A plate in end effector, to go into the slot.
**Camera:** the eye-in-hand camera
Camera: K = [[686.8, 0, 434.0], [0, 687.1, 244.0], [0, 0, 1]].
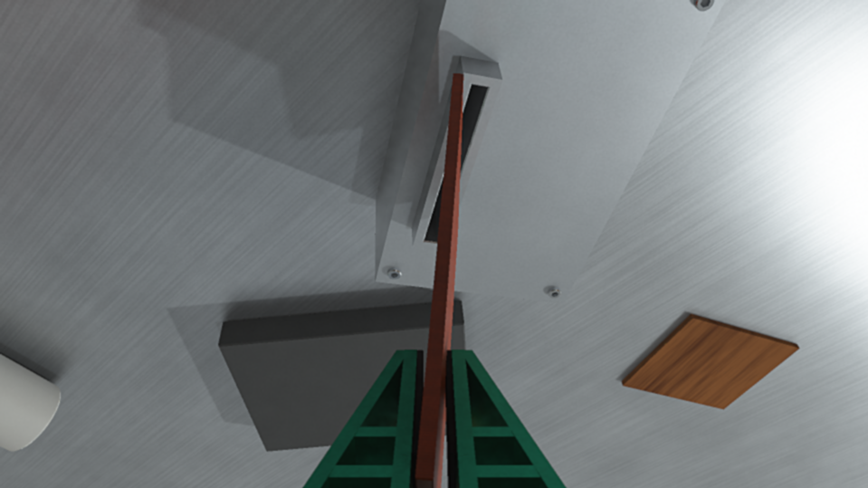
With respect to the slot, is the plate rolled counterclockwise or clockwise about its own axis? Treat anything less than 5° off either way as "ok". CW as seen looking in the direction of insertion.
Counterclockwise

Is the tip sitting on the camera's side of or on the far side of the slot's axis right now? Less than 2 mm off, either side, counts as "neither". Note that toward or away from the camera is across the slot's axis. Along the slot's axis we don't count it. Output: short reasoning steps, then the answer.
Tip at (455, 161), slot at (453, 171)
Gap along the axis ≈ 9.4 mm
Pushed straight in, it lands at (452, 139)
Its miss has a component of 31.3 px towards the camera
Scale that way ≈ 2.97 px/mm
Offset = 31.3 / 2.97 = 10.5 mm
So: Camera's side

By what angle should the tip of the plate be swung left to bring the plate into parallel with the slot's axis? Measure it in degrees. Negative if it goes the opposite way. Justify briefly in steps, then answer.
Tip at (455, 161)
50 mm back along its center line: (443, 317)
If it were straight, that would be at (476, 307)
The difference has a component of 33.4 px left
At about 4.84 px/mm, that's 33.4 / 4.84 = 6.9 mm
Its tail end leans asin(6.9 / 50) = 8° that way, so its tip points right
So: +8

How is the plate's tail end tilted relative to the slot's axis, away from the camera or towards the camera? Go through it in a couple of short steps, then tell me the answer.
If it were straight, the plate would be seen about 37° from end-on
It's seen about 40° from end-on
Its tail end leans 40 - 37 = 3° away from the camera, so its tip points towards the camera
So: Away

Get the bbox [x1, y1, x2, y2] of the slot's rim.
[423, 84, 488, 243]

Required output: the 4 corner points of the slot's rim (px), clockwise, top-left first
(471, 84), (488, 87), (438, 243), (423, 241)

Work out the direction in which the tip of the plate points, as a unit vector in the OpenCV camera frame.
[0.07, -0.73, 0.68]
